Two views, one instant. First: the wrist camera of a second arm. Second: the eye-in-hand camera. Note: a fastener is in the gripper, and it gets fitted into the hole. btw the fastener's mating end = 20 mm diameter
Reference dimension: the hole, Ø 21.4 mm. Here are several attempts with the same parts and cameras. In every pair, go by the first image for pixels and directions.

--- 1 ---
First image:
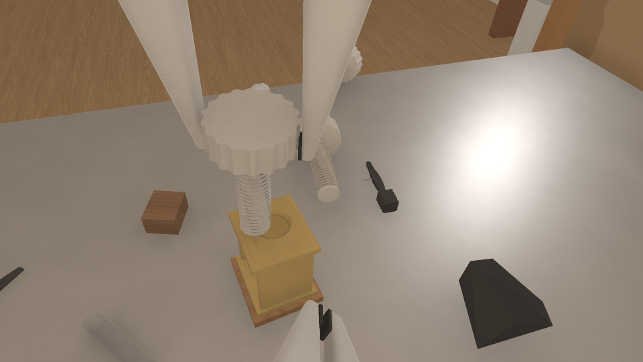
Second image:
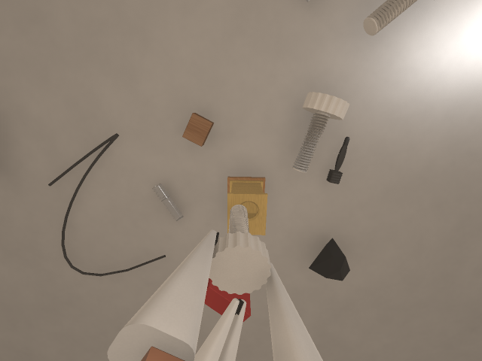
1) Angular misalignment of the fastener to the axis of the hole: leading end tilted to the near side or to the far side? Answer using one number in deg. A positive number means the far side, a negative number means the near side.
4.7

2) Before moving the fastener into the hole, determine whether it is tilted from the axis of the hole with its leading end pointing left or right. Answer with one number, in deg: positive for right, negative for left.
-2.3

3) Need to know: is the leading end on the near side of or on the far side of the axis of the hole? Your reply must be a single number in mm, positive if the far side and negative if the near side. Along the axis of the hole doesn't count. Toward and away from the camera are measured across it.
-2.4
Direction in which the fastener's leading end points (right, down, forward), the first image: [-0.10, 0.67, 0.73]

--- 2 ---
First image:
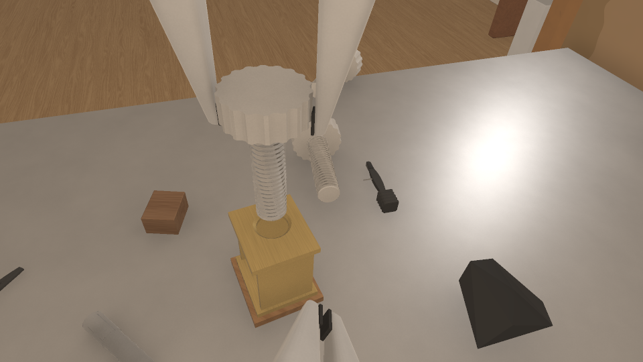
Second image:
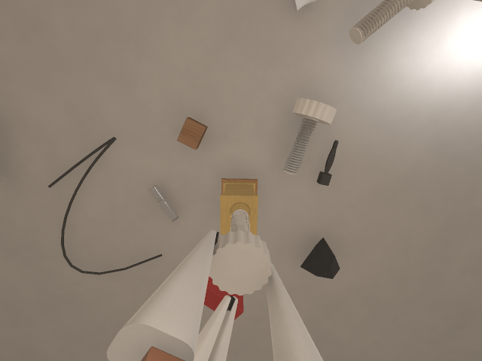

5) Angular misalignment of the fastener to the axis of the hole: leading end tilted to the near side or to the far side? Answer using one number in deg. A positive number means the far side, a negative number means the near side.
-0.1

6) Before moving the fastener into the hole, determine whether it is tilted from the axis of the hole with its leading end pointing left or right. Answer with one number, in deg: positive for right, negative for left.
0.1

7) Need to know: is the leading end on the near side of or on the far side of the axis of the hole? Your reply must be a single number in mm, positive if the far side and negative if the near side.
0.2
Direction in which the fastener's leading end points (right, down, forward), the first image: [-0.04, 0.73, 0.68]

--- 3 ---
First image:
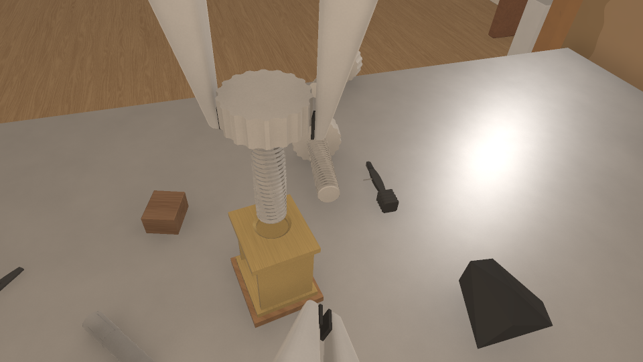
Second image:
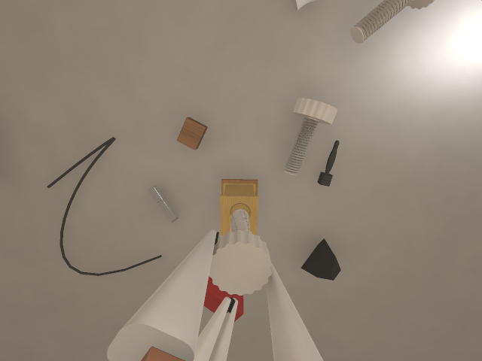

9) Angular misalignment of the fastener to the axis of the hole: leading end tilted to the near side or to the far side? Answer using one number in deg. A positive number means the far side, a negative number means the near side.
0.0

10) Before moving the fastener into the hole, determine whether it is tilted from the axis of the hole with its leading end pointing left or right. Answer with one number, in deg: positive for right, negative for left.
0.0

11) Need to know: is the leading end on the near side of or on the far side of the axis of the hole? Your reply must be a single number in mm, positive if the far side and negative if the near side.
0.0
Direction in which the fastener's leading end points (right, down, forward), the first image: [-0.04, 0.73, 0.68]
